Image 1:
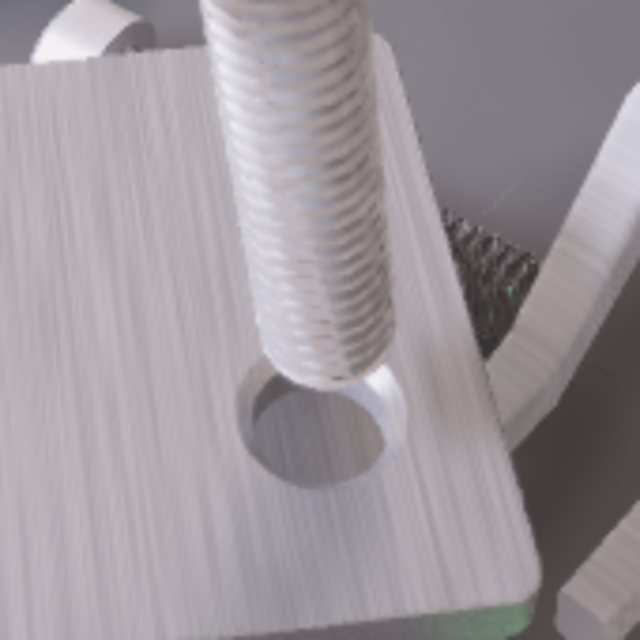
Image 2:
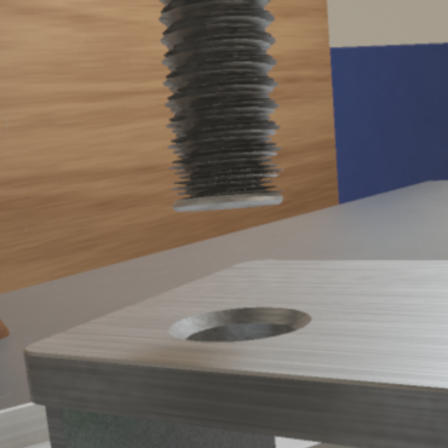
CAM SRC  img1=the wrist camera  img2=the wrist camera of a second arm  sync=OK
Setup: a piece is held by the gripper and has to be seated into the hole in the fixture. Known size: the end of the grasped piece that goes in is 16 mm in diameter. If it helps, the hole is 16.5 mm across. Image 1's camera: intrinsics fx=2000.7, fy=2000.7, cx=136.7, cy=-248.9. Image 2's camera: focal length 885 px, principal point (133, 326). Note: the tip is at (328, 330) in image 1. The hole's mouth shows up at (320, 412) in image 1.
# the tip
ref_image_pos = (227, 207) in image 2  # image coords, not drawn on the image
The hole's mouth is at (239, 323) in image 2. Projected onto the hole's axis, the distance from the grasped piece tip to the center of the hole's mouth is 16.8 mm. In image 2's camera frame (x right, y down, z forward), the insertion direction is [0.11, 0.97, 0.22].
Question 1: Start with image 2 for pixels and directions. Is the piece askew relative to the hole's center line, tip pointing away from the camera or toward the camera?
Toward
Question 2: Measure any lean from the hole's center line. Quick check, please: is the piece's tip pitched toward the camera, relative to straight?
Yes
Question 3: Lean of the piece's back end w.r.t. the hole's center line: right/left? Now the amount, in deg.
Right, 1.5 degrees
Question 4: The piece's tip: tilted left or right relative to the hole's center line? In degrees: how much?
Left, 1.5 degrees
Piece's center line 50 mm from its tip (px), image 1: (291, 53)
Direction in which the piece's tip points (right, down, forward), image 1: [0.14, 0.73, 0.67]
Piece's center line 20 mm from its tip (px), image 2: (218, 61)
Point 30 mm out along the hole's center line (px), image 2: (221, 110)
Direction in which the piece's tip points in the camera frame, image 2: [0.07, 0.99, 0.10]
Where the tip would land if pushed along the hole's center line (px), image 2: (237, 323)
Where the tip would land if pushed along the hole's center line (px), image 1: (322, 413)
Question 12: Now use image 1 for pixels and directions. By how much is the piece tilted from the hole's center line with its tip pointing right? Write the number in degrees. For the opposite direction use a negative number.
6.3
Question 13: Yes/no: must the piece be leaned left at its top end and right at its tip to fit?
no
